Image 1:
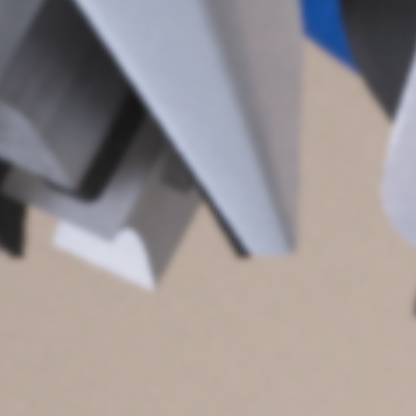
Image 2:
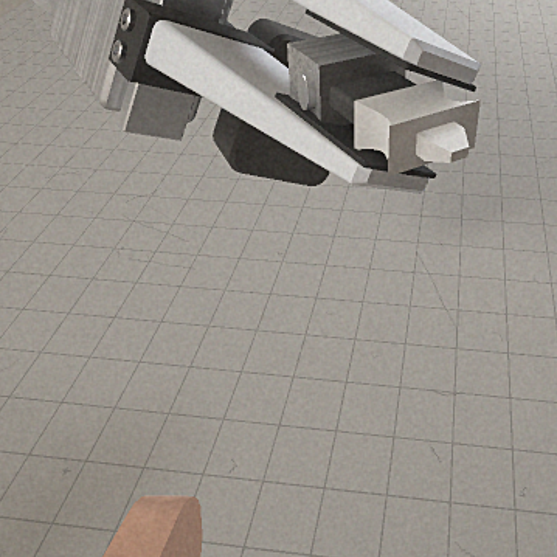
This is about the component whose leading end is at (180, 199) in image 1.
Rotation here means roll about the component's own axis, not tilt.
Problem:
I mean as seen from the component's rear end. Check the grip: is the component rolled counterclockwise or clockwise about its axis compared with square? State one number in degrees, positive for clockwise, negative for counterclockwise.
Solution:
26

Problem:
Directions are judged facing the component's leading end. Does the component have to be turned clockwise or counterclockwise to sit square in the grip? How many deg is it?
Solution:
clockwise, 26°

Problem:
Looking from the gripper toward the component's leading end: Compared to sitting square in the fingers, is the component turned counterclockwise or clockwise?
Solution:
clockwise

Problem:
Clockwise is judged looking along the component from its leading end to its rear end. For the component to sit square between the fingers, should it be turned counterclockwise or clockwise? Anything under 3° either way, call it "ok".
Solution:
clockwise
